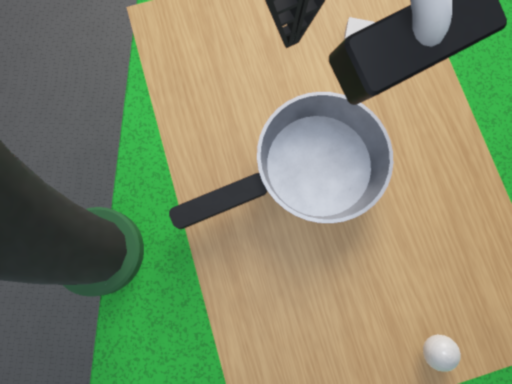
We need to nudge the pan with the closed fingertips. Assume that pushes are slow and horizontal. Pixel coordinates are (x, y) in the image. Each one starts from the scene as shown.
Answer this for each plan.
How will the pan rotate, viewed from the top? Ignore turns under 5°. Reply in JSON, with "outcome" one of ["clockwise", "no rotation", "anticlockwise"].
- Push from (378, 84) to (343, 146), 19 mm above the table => {"outcome": "clockwise"}
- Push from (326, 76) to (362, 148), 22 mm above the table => {"outcome": "clockwise"}
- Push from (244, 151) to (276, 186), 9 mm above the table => {"outcome": "anticlockwise"}
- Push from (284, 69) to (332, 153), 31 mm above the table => {"outcome": "clockwise"}
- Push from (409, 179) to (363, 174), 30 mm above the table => {"outcome": "no rotation"}
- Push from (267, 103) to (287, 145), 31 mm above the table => {"outcome": "anticlockwise"}
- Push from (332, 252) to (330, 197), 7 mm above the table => {"outcome": "anticlockwise"}
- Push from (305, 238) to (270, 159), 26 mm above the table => {"outcome": "clockwise"}
